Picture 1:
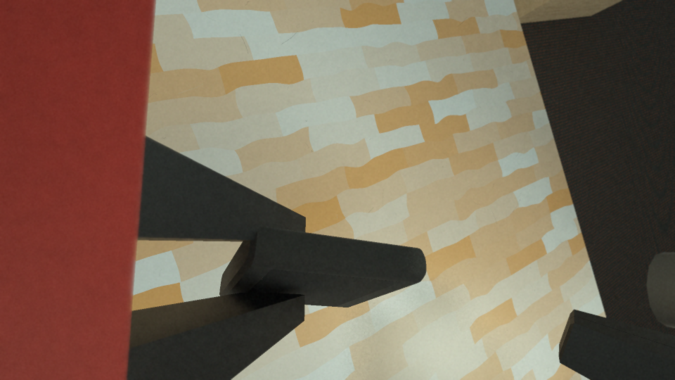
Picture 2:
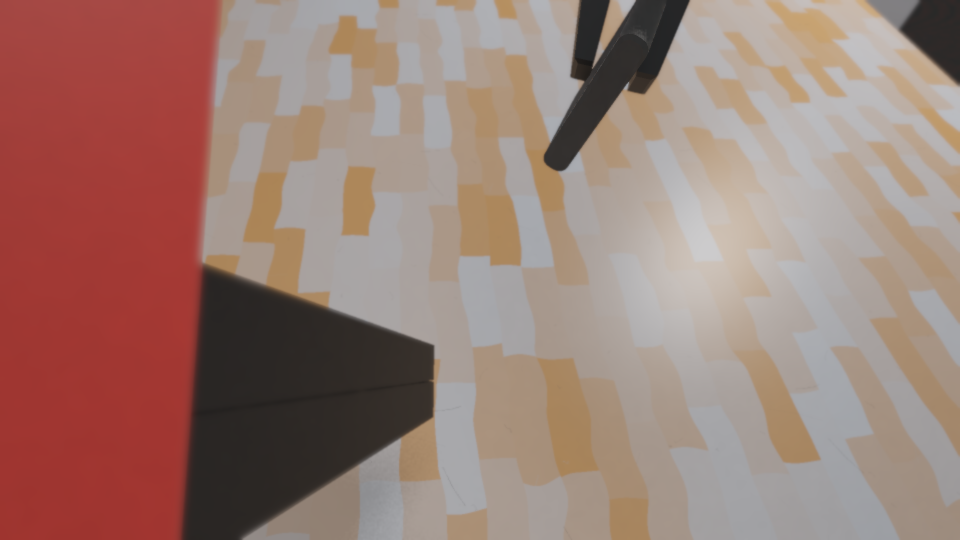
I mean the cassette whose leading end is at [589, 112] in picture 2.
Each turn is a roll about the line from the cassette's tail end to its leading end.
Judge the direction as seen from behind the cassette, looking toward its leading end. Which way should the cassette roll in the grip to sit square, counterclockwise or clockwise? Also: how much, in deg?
16° clockwise
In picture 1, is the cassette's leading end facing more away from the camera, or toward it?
away
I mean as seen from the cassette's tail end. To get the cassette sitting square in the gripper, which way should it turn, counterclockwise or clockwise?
clockwise
